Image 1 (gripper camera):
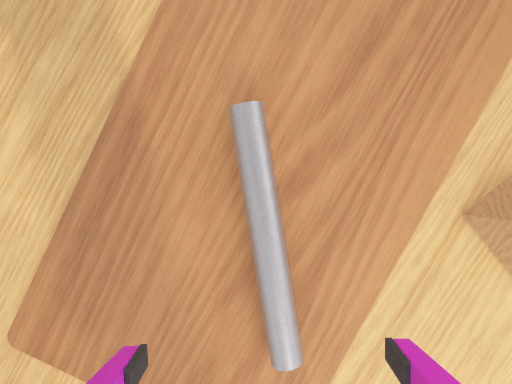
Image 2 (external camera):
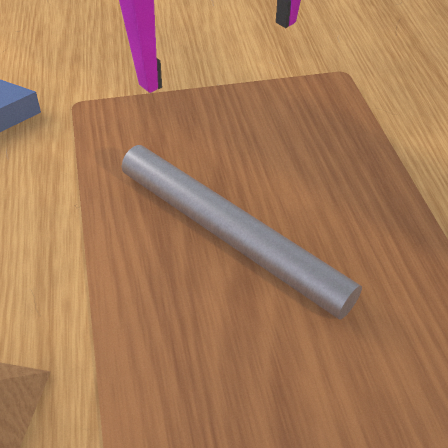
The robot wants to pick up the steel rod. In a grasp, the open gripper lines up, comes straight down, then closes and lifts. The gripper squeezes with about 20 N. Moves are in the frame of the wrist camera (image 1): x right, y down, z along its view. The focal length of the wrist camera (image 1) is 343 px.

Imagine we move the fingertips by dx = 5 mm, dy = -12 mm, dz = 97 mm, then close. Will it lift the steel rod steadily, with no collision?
No.

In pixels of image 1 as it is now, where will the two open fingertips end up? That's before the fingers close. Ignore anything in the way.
[206, 258] and [331, 254]

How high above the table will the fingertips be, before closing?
16 mm

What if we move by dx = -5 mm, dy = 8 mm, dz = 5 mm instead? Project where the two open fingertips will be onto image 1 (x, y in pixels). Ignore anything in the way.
[137, 370] and [363, 364]

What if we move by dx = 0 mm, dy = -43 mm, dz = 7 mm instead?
[154, 217] and [376, 210]

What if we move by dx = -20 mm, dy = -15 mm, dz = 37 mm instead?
[128, 277] and [305, 272]

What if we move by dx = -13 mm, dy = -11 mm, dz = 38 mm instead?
[145, 287] and [319, 281]

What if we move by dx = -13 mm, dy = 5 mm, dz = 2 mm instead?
[109, 365] and [340, 358]

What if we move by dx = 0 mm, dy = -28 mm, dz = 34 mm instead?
[173, 248] and [353, 243]

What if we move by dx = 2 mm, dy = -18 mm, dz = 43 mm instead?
[183, 267] and [353, 262]

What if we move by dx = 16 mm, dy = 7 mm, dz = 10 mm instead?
[202, 359] and [420, 354]
